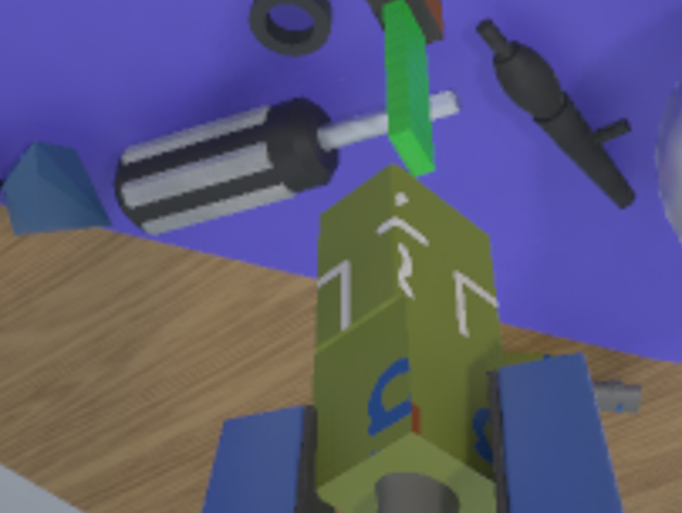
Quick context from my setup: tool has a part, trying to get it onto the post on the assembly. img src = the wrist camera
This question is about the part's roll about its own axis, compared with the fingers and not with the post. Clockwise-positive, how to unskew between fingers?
+29°
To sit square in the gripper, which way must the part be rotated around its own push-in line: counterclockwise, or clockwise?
It must be rotated clockwise, by 29 degrees.
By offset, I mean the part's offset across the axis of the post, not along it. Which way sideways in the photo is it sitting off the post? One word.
left
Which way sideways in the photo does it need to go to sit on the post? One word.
right
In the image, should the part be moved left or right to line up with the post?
Right
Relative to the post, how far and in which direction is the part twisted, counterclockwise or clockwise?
It's twisted 19° counterclockwise.
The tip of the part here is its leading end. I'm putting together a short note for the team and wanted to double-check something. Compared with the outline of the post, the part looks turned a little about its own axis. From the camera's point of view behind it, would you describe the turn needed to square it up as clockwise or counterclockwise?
Clockwise
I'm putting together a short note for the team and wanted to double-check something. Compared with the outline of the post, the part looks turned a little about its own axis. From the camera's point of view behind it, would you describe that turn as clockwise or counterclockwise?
Counterclockwise
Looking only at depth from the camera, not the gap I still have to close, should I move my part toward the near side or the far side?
Toward the far side.
